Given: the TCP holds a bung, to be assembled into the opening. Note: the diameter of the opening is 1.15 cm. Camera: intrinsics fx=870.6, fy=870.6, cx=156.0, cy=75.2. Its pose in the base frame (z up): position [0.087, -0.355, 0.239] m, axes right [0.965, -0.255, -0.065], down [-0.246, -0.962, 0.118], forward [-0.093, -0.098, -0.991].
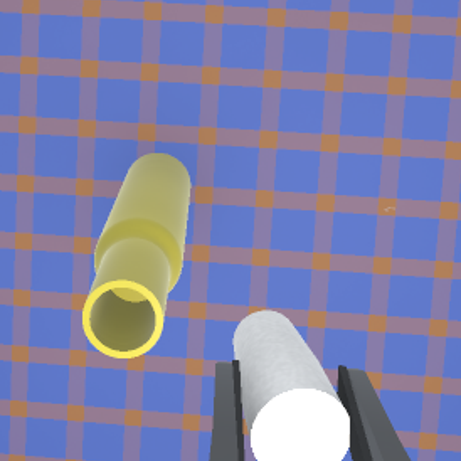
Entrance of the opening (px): x=122, y=319
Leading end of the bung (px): x=264, y=340
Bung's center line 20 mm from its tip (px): x=295, y=421
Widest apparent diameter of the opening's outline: 67 px
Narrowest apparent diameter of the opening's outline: 63 px
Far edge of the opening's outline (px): x=120, y=351
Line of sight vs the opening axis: 23°
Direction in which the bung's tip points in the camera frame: [-0.06, -0.18, 0.98]
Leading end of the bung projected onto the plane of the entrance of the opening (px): x=256, y=277
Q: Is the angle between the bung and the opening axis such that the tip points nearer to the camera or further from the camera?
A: Nearer
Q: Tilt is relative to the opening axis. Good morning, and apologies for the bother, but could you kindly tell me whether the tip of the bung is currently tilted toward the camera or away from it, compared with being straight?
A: Toward
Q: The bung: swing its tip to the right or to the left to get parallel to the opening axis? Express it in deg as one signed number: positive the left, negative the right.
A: -8
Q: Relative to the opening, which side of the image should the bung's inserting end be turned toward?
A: Right
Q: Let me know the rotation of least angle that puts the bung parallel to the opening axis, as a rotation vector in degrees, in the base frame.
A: [-5, -6, 0]
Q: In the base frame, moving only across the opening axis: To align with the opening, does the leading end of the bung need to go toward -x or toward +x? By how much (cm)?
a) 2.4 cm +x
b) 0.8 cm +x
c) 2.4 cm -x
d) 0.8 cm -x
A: c
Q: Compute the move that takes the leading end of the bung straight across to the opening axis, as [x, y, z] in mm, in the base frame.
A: [-24.1, -2.0, 0.0]
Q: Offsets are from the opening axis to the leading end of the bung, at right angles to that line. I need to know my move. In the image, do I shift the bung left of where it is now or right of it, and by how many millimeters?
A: Left of it, 22 mm
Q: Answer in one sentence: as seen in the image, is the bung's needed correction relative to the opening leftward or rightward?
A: Its needed correction is leftward.
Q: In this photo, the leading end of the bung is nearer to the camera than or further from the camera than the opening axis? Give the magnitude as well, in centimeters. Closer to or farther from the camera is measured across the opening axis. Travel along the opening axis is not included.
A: Nearer, 1.0 cm
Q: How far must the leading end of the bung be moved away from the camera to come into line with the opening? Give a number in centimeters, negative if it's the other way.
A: +1.0
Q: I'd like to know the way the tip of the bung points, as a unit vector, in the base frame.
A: [-0.11, 0.09, -0.99]
